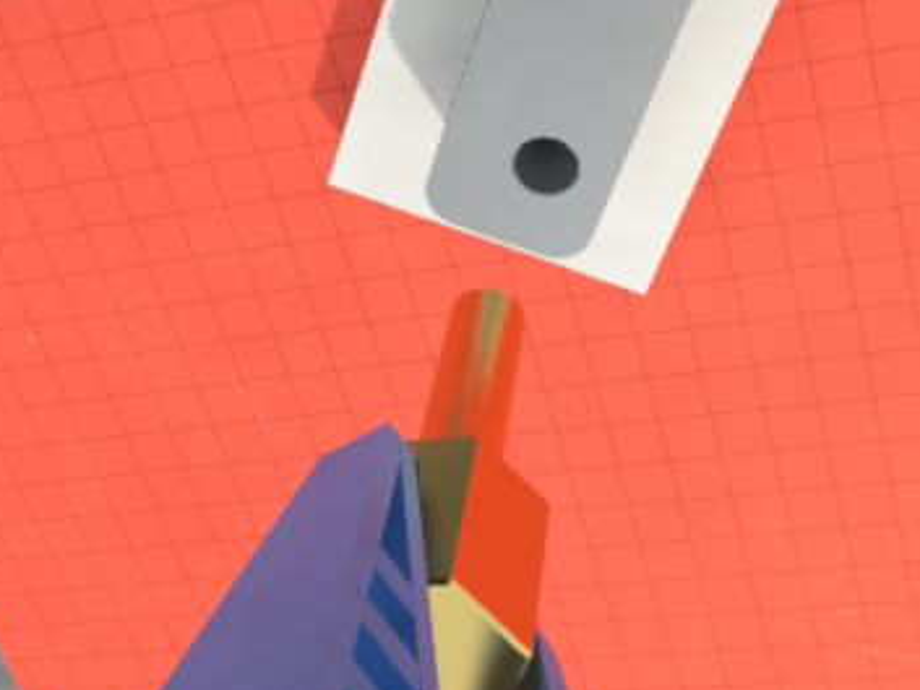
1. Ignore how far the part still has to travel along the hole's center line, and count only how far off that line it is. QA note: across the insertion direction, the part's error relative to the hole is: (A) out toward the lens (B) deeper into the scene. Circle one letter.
B
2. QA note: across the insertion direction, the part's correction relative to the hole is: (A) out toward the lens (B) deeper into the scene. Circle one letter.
A
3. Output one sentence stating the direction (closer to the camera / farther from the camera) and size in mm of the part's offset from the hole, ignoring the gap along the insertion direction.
The part is 1 mm farther from the camera.
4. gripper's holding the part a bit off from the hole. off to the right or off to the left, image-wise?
to the left
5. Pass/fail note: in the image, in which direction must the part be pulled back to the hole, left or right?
Right
